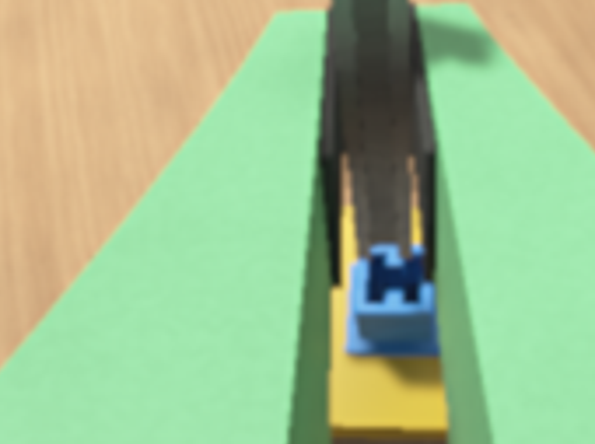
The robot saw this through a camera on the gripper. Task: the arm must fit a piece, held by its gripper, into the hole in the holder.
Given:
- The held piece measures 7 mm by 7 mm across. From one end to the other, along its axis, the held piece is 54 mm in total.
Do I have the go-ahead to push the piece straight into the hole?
Not yet. Swing the piece's upper end 10 degrees towards the camera, pivoting on its lower end. Roll it 4 degrees clockwise, as seen from its upper end. Move the piece 1.1 mm right. Then push it straight in.

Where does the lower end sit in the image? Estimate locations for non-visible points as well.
(383, 237)

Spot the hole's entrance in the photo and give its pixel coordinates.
(394, 278)

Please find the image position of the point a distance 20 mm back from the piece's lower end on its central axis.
(378, 138)

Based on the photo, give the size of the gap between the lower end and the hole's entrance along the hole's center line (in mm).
15.1

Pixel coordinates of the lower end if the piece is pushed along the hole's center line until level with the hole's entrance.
(387, 279)

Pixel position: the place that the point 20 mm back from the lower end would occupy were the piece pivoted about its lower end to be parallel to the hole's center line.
(378, 163)
